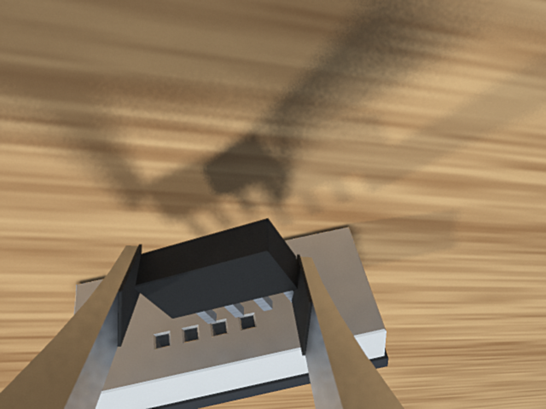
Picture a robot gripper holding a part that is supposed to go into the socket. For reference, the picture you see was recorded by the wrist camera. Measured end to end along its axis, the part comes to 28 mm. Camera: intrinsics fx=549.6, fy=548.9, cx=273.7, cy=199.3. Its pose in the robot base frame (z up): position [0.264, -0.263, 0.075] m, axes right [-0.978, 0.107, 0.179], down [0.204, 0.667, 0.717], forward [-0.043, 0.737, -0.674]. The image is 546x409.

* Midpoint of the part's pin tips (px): (253, 309)
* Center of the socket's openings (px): (204, 330)
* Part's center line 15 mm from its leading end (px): (227, 281)
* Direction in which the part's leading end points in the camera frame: [0.40, 0.58, 0.71]
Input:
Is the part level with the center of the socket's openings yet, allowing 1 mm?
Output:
No
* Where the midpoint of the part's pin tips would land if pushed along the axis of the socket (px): (260, 332)
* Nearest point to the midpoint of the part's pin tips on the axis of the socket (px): (195, 307)
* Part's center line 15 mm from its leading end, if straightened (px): (245, 276)
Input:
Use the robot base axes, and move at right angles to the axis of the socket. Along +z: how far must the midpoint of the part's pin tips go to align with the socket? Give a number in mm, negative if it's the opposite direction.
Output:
-4.3
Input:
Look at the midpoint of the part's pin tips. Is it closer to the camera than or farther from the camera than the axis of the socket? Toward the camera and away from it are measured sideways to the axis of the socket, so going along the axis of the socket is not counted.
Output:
Closer
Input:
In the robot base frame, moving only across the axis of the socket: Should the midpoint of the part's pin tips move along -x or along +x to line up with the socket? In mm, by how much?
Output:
14.9 mm +x
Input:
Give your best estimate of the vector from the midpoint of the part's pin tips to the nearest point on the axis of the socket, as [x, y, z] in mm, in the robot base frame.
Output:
[14.9, 0.0, -4.3]
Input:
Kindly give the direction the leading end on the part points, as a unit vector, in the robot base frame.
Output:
[-0.30, 0.95, 0.00]
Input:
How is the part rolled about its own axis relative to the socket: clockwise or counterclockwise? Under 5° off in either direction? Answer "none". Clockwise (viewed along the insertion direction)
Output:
Clockwise
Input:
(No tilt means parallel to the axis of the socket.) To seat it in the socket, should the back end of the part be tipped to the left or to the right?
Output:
right
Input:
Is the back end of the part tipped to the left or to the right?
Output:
left
